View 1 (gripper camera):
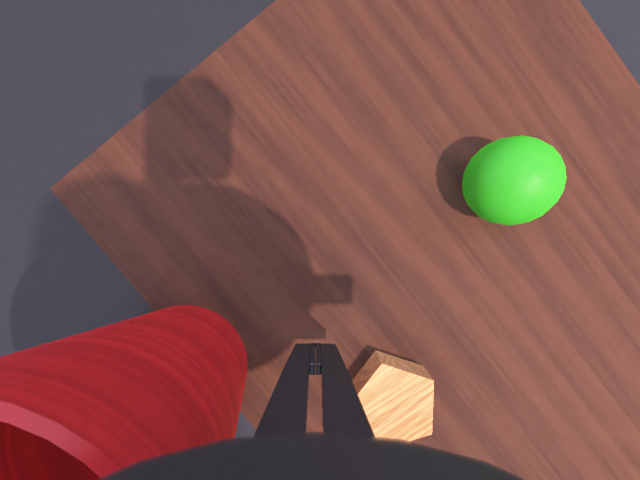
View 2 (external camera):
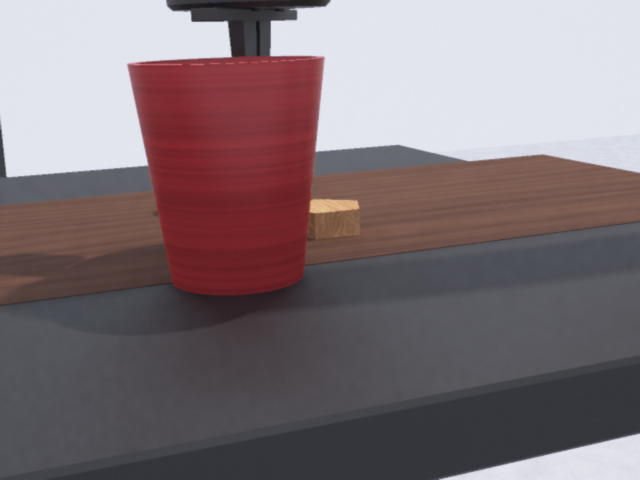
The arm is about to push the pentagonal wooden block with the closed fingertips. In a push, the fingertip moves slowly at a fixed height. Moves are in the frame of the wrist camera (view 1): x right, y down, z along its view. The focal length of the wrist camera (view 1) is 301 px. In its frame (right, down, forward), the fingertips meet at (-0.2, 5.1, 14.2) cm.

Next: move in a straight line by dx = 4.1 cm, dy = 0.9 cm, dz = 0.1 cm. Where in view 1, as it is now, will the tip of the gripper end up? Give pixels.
(402, 366)

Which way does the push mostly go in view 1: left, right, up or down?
right

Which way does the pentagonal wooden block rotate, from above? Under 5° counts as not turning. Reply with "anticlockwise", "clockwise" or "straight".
clockwise

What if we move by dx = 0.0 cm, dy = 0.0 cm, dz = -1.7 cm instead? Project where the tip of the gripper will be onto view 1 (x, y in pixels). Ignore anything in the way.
(314, 362)
